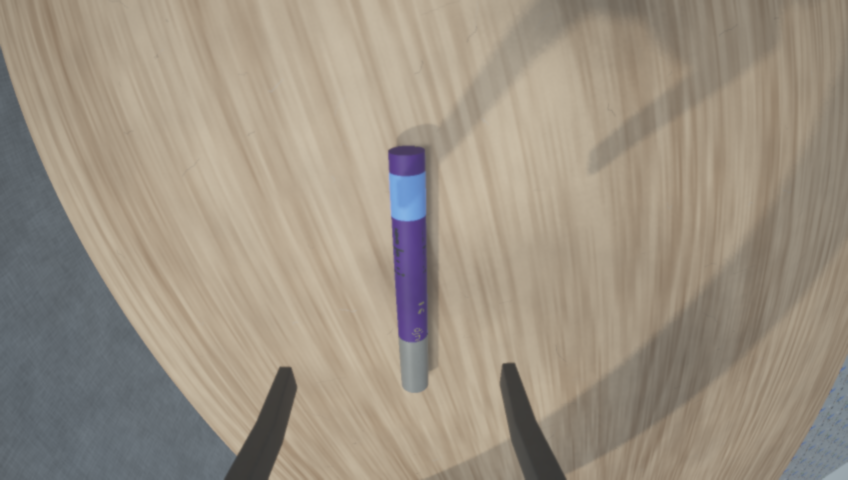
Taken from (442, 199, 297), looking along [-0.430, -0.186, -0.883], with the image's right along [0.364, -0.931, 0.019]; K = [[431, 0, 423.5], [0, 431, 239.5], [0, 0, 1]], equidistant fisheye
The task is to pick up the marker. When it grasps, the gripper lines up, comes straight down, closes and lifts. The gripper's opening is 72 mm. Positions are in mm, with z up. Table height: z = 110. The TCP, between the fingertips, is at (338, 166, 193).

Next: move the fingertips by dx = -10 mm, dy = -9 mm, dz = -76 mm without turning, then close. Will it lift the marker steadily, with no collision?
Yes.
